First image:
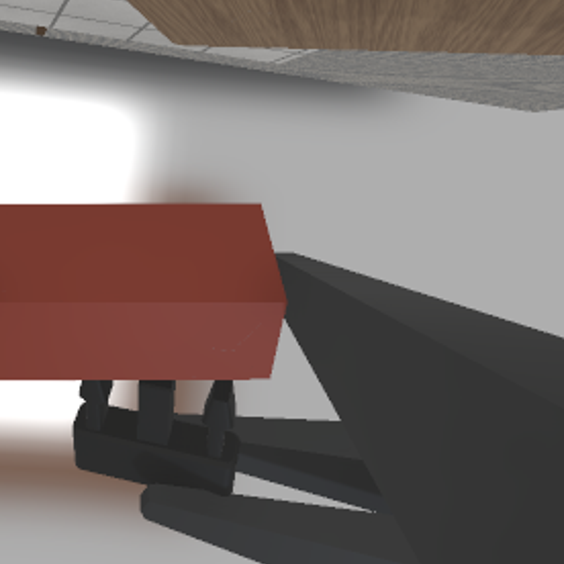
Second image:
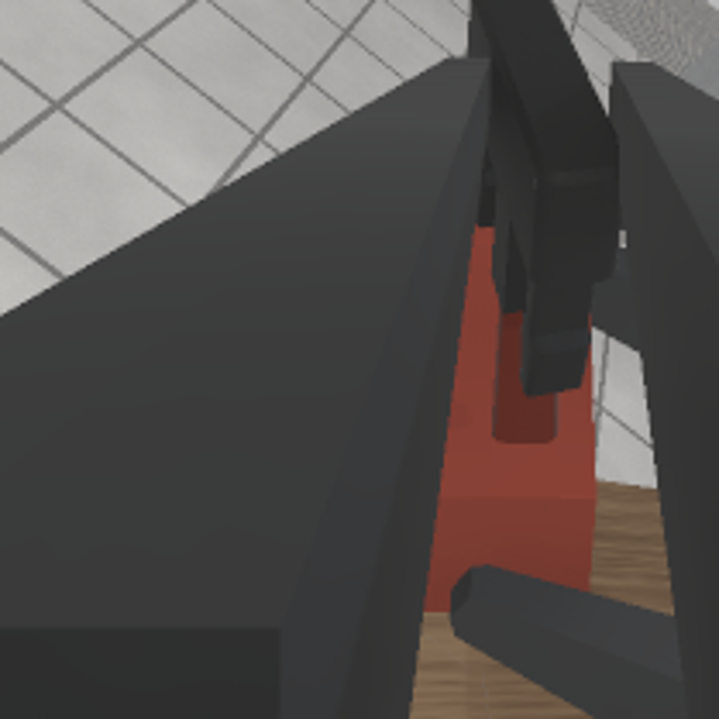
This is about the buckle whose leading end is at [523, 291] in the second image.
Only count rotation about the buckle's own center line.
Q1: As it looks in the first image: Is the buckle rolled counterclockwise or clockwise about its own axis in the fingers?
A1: clockwise
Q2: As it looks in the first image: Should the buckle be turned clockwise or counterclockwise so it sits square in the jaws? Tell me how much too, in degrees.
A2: counterclockwise, 15°
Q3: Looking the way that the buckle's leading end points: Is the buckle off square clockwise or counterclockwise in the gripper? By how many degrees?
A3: counterclockwise, 15°
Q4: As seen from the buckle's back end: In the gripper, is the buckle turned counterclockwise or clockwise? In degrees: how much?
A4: counterclockwise, 15°
